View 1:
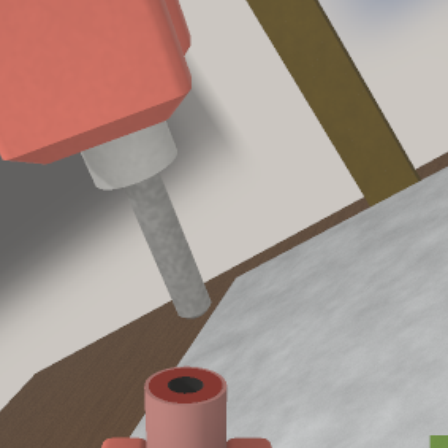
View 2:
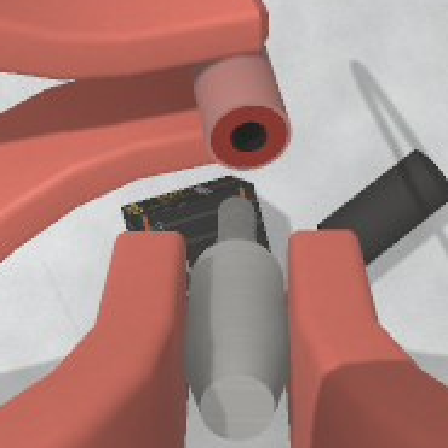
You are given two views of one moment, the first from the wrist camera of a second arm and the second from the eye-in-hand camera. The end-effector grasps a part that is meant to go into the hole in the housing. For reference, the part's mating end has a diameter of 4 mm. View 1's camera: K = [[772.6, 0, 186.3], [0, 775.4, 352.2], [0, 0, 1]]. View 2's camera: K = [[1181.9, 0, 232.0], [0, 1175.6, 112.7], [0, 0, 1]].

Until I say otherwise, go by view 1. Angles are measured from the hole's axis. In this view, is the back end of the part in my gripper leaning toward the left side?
Yes

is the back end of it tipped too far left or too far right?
left

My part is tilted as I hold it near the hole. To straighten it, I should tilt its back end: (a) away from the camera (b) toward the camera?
a

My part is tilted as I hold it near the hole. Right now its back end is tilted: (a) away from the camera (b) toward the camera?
b

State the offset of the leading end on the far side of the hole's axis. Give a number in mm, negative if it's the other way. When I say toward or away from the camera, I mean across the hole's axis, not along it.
-3.2
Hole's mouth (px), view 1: [185, 385]
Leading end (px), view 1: [196, 311]
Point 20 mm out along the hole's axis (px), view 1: [183, 226]
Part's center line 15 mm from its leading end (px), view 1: [146, 193]
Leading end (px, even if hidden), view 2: [236, 211]
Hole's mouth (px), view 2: [249, 137]
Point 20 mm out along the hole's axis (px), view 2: [280, 254]
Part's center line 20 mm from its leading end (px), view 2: [236, 291]
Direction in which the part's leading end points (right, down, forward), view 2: [0.00, -0.30, 0.95]
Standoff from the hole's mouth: 11.1 mm
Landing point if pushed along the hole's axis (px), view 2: [221, 148]
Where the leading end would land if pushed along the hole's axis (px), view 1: [196, 397]

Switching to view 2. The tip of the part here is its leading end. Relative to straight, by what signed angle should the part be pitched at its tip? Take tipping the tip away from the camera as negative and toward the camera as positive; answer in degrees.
+21°

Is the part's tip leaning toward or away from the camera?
It's leaning away from the camera.
